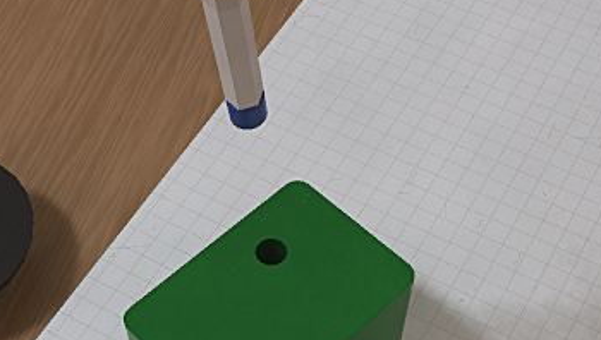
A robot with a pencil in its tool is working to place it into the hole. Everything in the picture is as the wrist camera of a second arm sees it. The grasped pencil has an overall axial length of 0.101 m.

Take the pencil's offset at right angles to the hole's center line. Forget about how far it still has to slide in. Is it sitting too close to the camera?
Yes
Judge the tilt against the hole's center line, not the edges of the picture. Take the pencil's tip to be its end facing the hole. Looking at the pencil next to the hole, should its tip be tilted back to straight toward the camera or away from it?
Its tip should be tilted back toward the camera.
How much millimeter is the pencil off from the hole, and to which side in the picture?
5.7 mm to the left
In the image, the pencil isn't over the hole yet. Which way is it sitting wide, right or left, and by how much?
Left, 5.7 mm
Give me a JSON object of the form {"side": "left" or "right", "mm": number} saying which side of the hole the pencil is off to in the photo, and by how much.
{"side": "left", "mm": 5.7}
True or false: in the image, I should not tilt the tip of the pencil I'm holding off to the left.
False
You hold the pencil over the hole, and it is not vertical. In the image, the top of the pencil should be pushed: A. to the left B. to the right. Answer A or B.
B
